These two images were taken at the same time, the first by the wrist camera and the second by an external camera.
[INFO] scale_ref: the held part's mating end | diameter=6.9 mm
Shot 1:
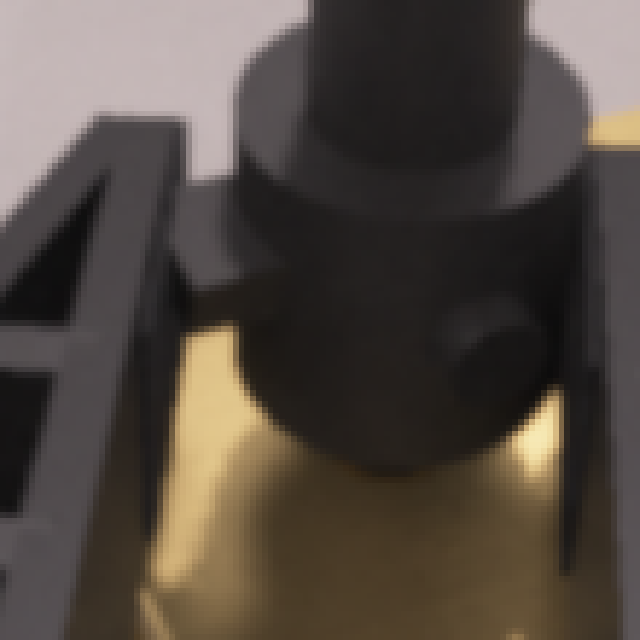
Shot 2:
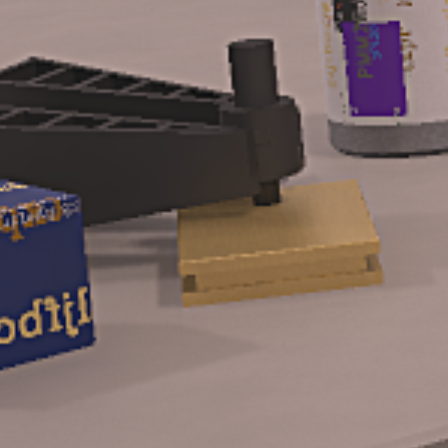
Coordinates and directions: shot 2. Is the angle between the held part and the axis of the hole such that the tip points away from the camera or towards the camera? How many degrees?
away, 0.7°
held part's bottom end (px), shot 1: (389, 438)
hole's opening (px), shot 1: (387, 441)
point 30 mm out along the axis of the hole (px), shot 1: (406, 39)
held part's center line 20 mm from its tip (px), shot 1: (406, 184)
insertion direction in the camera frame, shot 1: [0.02, 0.75, 0.66]
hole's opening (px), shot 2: (267, 202)
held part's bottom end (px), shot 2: (267, 202)
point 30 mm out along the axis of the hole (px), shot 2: (255, 86)
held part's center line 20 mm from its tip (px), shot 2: (259, 124)
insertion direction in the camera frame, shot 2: [0.09, 0.99, 0.11]
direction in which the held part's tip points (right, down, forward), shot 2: [0.09, 0.99, 0.12]
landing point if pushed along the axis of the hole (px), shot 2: (267, 202)
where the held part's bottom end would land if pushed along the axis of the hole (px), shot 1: (389, 441)
